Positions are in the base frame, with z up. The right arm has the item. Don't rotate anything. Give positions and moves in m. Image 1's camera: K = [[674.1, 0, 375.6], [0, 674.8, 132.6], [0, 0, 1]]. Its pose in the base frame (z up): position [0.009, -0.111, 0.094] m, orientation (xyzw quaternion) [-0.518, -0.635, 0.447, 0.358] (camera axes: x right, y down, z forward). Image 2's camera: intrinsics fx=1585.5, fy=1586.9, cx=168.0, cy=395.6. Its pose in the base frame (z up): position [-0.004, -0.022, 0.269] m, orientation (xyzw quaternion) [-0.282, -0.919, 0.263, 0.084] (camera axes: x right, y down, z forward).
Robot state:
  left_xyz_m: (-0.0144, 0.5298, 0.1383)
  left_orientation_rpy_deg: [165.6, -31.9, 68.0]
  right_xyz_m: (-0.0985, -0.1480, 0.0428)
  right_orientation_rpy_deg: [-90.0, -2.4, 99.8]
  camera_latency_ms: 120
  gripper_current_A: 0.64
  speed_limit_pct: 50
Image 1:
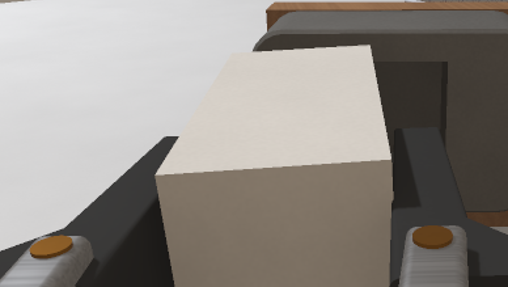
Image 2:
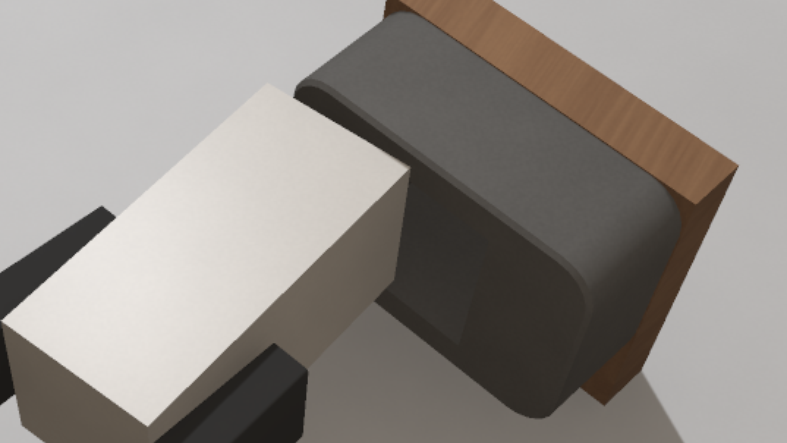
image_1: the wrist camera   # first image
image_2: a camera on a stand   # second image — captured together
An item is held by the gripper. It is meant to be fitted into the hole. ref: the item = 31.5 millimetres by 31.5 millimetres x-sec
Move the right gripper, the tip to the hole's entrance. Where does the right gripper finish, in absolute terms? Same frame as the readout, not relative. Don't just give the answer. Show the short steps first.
Now at (-0.0985, -0.1480, 0.0428)
Move by (-0.0045, 0.0165, -0.0036)
x: -0.0985 - 0.0045 = -0.1030
y: -0.1480 + 0.0165 = -0.1315
z: 0.0428 - 0.0036 = 0.0392
Answer: (-0.1030, -0.1315, 0.0392)

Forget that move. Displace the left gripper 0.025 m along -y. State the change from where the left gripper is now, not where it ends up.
(0.0000, -0.0250, 0.0000)
